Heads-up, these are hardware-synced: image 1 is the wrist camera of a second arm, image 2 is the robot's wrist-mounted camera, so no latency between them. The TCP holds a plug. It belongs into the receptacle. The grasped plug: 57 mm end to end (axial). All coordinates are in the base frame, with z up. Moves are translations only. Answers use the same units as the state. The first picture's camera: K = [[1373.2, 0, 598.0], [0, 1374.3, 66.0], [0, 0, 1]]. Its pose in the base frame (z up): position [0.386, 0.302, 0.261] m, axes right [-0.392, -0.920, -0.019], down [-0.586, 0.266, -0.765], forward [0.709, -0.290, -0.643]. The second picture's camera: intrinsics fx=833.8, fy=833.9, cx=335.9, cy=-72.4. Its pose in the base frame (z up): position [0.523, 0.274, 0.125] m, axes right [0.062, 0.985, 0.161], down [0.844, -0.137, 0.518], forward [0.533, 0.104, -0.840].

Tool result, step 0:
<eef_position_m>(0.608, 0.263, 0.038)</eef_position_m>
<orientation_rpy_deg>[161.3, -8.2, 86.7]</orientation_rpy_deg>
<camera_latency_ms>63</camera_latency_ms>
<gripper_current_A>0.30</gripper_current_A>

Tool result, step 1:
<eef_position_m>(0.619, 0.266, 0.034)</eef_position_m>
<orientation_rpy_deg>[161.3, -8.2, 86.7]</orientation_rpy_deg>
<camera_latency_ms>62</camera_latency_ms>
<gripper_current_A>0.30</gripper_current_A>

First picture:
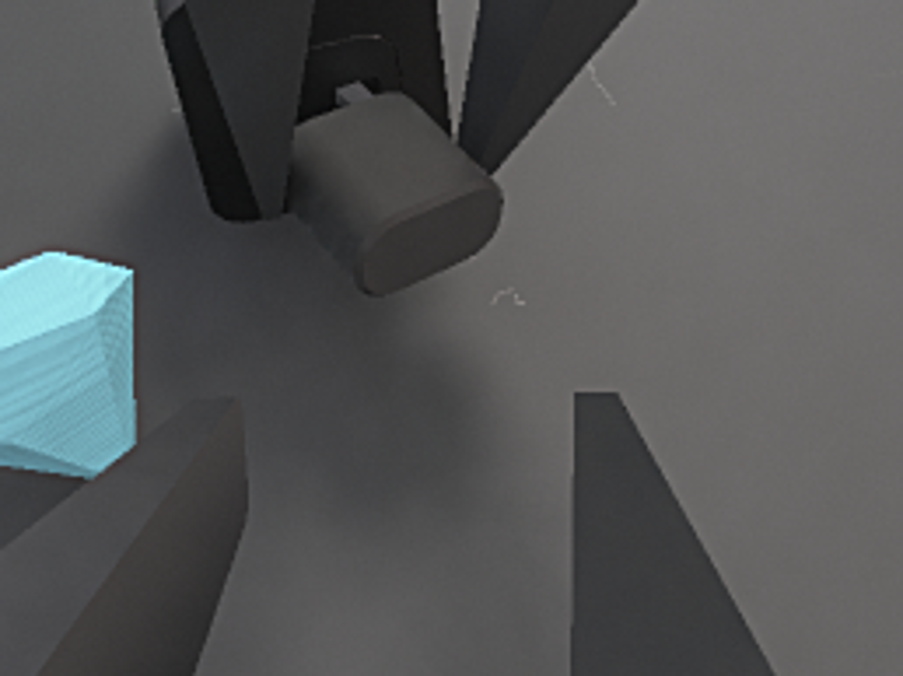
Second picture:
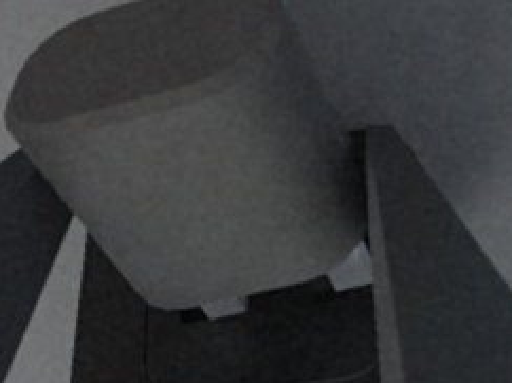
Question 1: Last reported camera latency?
62 ms
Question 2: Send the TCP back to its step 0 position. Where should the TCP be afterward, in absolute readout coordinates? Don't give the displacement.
(0.608, 0.263, 0.038)
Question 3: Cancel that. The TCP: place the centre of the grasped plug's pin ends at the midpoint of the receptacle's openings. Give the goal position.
(0.624, 0.261, 0.031)
